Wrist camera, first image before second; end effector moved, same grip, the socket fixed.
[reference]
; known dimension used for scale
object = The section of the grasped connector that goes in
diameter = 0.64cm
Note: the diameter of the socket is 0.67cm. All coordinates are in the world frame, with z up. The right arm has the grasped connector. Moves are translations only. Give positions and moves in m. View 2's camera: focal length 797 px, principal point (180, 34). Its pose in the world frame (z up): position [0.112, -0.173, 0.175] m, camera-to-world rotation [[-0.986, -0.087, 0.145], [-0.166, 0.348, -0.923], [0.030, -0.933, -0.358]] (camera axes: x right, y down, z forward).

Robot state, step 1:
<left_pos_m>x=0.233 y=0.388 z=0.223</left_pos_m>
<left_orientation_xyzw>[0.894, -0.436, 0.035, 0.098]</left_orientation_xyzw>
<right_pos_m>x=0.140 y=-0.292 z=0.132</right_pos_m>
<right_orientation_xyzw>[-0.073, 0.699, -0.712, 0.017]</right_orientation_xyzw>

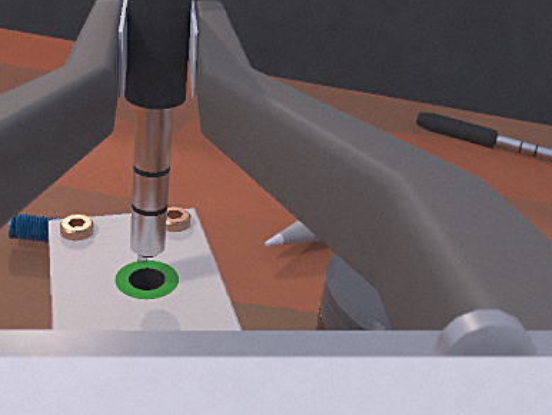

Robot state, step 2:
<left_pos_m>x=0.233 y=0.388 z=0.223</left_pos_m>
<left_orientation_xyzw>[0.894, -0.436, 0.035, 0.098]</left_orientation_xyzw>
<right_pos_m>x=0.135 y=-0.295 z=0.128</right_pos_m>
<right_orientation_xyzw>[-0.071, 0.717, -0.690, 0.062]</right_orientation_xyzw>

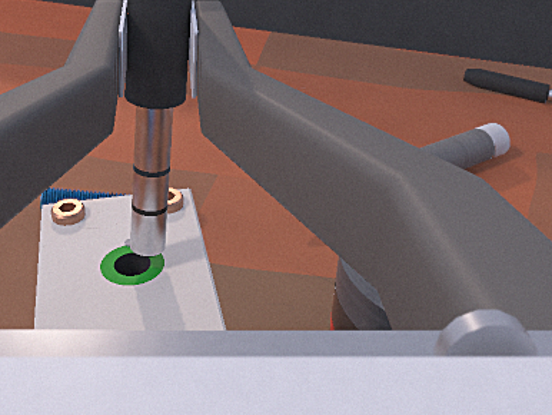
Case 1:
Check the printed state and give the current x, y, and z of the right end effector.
x=0.135 y=-0.295 z=0.128

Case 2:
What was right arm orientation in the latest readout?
[-0.071, 0.717, -0.690, 0.062]

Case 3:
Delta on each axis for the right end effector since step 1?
x=-0.005 y=-0.003 z=-0.004
